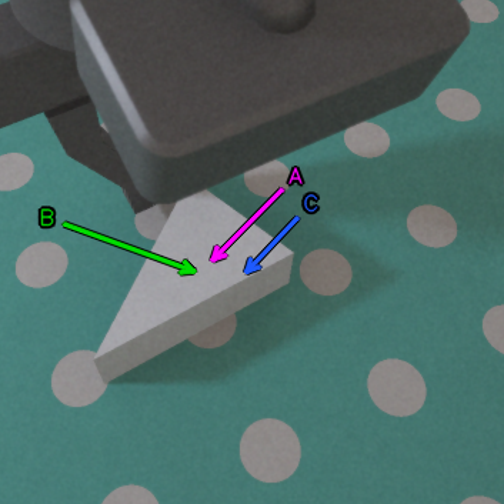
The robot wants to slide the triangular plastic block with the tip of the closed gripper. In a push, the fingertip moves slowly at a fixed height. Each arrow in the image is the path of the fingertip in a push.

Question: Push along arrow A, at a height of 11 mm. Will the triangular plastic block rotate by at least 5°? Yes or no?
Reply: No
